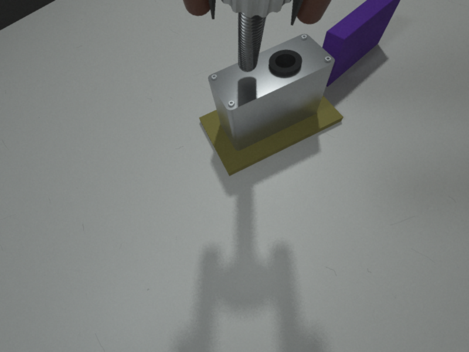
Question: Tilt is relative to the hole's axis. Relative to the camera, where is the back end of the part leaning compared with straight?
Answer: Toward the camera
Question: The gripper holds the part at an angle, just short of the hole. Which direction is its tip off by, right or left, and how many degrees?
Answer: Left, 7 degrees
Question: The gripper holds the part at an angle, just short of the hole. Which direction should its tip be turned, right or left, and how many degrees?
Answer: Right, 7 degrees
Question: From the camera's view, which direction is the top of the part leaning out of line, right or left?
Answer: Right
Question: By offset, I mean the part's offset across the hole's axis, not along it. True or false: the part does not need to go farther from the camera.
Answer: False
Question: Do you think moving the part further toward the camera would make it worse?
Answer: Yes
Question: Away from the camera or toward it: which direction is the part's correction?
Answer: Away from the camera.
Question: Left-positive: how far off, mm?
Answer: 30.7 mm
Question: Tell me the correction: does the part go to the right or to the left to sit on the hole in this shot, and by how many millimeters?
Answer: To the right, 30.7 millimeters
